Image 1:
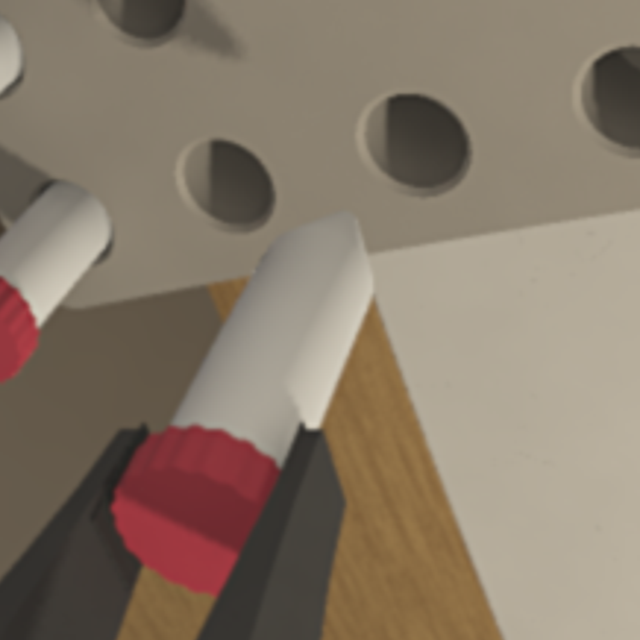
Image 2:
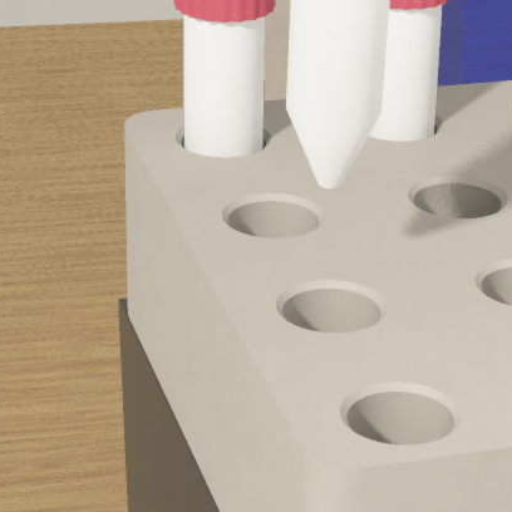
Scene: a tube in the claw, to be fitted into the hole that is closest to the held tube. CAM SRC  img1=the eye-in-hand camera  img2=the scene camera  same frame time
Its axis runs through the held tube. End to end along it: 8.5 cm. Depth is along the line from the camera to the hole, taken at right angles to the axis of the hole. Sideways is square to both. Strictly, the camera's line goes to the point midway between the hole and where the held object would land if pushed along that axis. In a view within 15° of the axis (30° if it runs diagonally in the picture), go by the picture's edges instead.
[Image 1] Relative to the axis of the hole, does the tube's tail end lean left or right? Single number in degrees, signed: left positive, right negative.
-4
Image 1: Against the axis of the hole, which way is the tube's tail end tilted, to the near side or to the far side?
Near side
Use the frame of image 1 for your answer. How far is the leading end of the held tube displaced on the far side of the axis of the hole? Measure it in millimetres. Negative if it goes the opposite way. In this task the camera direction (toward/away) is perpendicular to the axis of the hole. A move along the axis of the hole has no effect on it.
3.9
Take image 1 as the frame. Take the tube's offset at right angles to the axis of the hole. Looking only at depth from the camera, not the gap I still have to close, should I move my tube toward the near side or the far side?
Toward the near side.
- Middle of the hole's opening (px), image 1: (413,145)
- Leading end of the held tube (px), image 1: (344,222)
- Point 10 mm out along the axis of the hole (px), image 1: (398,168)
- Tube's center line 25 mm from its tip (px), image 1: (308,295)
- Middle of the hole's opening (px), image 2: (331,305)
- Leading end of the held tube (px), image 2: (329,182)
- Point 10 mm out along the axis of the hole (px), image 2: (333,267)
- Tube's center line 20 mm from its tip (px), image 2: (334,105)
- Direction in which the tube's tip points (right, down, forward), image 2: [-0.07, 0.82, 0.57]
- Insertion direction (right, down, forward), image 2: [-0.05, 0.86, 0.50]
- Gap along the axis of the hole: 29.4 mm
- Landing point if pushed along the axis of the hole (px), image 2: (325,296)
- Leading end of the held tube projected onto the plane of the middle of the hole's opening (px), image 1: (392,149)
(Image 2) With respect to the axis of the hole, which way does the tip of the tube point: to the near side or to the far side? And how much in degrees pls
5 degrees to the far side
